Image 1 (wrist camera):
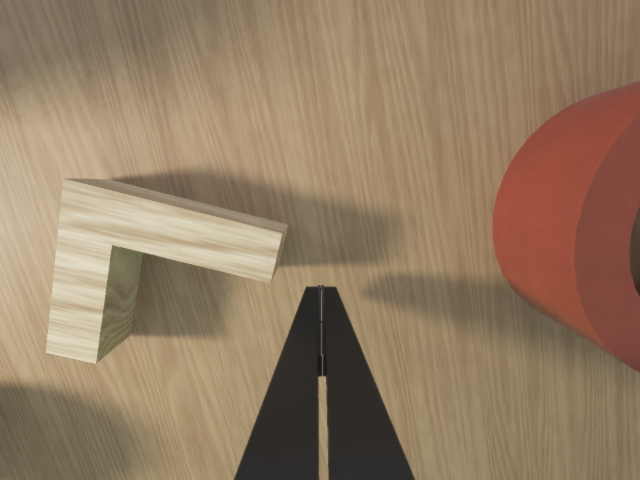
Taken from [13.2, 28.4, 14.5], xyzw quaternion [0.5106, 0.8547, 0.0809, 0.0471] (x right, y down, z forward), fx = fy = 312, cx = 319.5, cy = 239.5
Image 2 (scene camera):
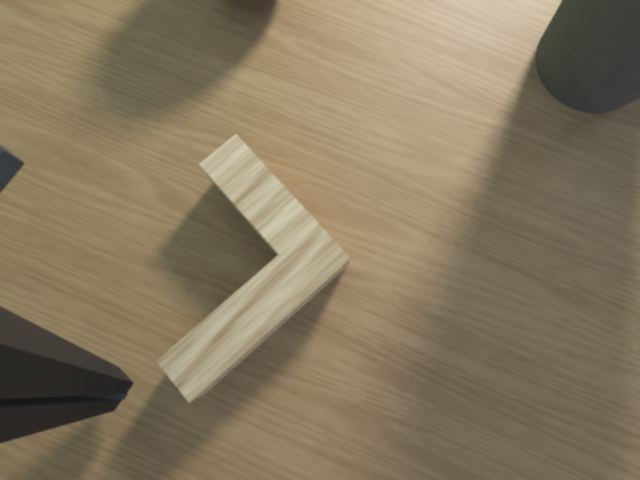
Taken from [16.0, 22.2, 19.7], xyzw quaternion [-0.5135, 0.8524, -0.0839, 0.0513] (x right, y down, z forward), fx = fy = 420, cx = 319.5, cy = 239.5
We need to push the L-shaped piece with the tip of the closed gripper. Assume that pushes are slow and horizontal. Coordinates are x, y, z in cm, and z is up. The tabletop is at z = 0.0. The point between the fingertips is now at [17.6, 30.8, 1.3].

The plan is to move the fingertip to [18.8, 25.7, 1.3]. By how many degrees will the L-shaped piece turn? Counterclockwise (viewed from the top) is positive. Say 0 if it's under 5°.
0
